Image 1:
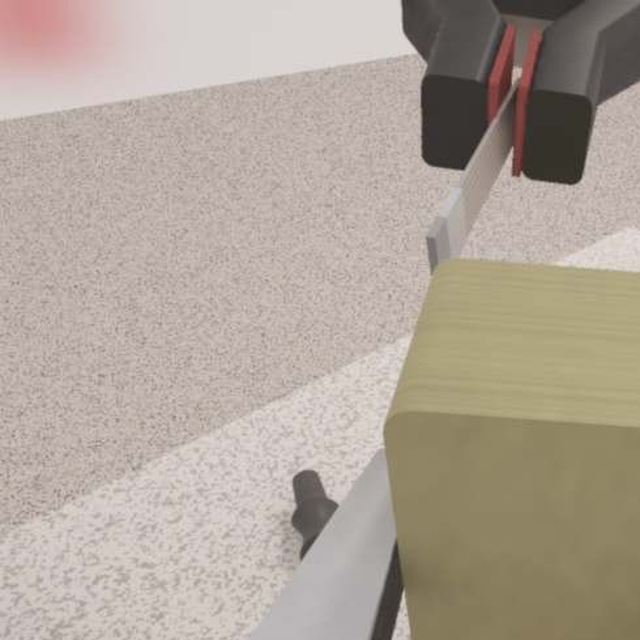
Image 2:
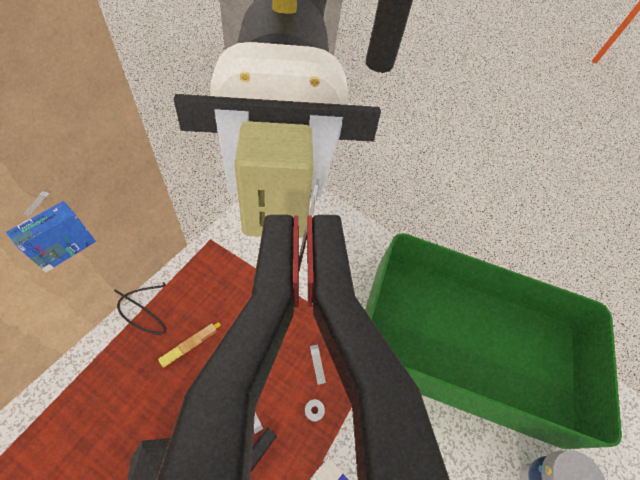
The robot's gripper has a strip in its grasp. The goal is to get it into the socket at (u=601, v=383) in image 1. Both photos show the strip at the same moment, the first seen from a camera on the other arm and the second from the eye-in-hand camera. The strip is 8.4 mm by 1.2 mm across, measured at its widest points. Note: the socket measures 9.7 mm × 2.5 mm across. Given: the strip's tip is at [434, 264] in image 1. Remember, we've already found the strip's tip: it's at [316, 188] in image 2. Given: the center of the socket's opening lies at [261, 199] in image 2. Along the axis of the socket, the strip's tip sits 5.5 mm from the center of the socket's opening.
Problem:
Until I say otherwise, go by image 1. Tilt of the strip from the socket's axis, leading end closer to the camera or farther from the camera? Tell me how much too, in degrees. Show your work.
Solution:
Leading end at [434, 264]
30 mm back along its center line: [503, 133]
If it were straight, that would be at [470, 152]
The difference has a component of 26.6 px closer to the camera
At about 6.17 px/mm, that's 26.6 / 6.17 = 4.3 mm
Its back end leans asin(4.3 / 30) = 8° that way, so its leading end points farther from the camera
Answer: Farther, 8°
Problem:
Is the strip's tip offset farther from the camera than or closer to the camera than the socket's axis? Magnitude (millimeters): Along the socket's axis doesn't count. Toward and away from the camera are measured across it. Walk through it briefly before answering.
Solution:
Image 1: leading end at [434, 264], socket at [601, 383]
Image 2: leading end at [316, 188], socket at [261, 199]
Let g be the gap along the axis, d the offset away from image 1's camera, and s the offset to the right in image 1
s ≈ -22.5 mm
In image 1 it looks 14.0 mm out along the axis: 0.69 g - 0.72 d - 0.13 s = 14.0
In image 2 it looks -6.3 mm out along the axis: 0.71 g + 0.7 d + 0.13 s = -6.3
Solving: g = 5.4 mm, d = -10.3 mm
Answer: Closer, 10.3 mm
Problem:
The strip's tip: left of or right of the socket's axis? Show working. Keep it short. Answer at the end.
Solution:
Leading end at [434, 264], socket at [601, 383]
Gap along the axis ≈ 5.5 mm
Pushed straight in, it lands at [425, 291]
Its miss has a component of 188.0 px left
Scale that way ≈ 8.35 px/mm
Offset = 188.0 / 8.35 = 22.5 mm
Answer: Left
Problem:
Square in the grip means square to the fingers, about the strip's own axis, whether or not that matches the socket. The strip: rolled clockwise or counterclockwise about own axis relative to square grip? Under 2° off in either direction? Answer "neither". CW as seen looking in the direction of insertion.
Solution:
Clockwise
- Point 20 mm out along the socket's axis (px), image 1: [603, 290]
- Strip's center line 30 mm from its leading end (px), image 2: [304, 241]
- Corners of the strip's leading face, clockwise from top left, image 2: [316, 178], [319, 179], [317, 197], [314, 196]
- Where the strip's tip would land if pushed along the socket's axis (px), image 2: [316, 178]
